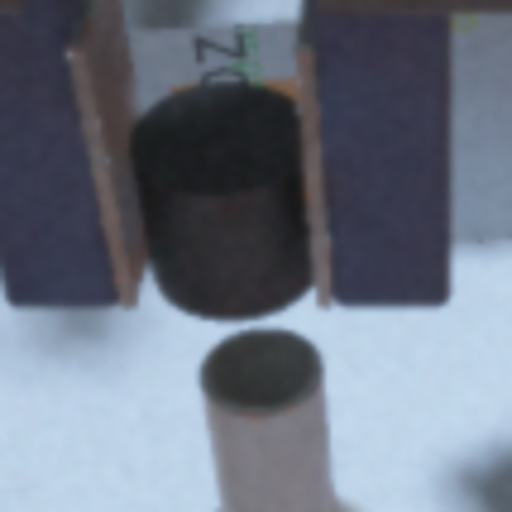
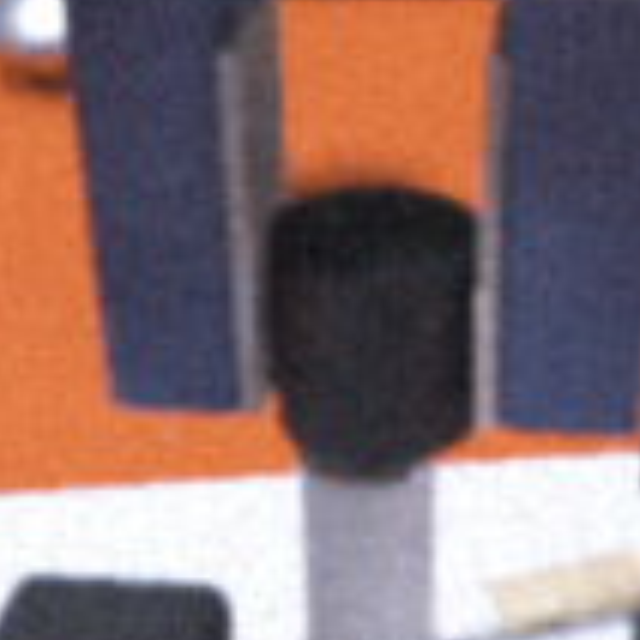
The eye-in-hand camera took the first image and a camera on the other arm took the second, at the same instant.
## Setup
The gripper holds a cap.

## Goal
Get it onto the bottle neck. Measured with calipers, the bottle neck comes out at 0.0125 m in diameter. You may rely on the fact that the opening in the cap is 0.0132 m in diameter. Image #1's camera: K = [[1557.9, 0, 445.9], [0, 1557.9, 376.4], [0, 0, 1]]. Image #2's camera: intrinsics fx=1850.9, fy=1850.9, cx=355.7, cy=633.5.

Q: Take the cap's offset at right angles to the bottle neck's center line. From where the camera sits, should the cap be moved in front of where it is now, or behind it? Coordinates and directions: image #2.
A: behind

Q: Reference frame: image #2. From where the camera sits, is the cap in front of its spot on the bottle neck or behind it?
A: in front

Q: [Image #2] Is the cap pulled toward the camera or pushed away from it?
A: pulled

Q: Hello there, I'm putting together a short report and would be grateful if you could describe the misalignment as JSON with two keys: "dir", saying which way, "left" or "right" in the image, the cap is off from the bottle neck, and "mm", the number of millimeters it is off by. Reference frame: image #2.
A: {"dir": "right", "mm": 1}

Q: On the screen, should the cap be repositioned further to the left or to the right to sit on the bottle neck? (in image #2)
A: It should be repositioned further to the left.

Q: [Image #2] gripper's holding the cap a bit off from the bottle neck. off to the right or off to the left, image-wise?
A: to the right
